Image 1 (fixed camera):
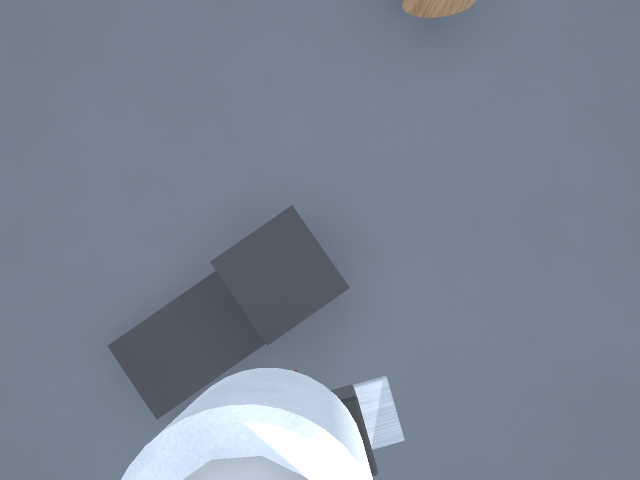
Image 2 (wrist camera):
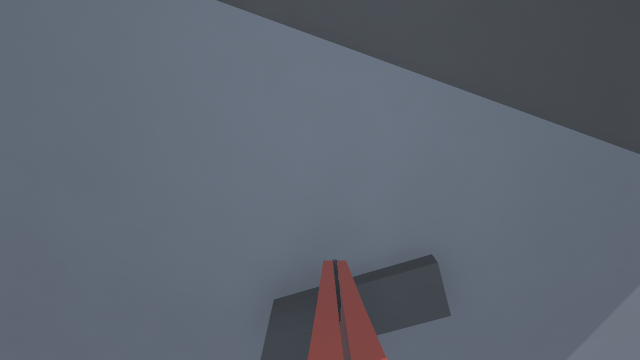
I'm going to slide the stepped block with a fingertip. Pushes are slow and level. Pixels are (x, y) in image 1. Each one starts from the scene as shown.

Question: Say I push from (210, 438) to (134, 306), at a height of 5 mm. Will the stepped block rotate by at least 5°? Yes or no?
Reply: Yes

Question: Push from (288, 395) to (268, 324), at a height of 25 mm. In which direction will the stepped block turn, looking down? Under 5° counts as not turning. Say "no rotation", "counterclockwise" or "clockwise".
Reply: no rotation
